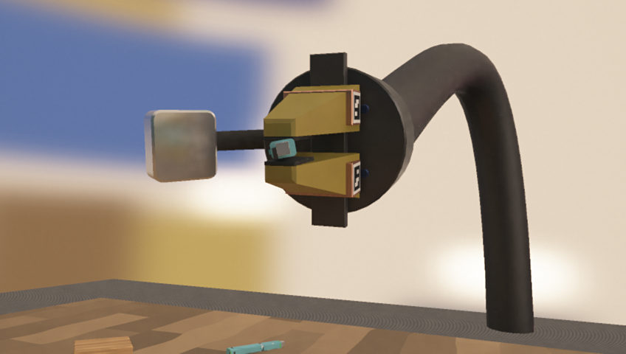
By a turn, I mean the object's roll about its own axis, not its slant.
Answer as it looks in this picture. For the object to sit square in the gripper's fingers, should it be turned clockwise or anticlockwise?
Clockwise

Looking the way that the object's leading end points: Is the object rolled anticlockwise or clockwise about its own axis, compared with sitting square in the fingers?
Clockwise

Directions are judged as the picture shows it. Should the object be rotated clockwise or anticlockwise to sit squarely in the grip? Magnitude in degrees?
Clockwise, 9°
